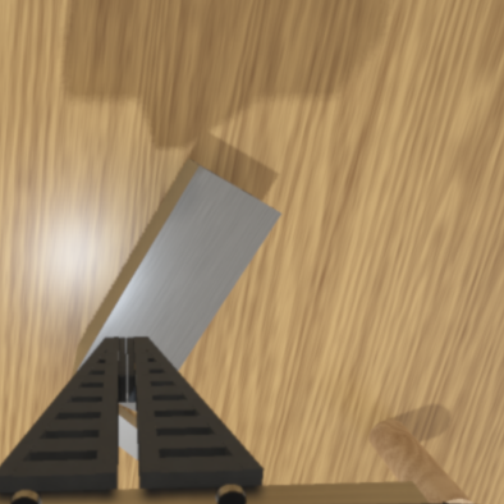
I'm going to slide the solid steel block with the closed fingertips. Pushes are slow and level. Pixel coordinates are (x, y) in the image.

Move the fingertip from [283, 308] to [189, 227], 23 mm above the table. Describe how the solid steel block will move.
It slides, and turns counterclockwise by about 30° (seen from above).
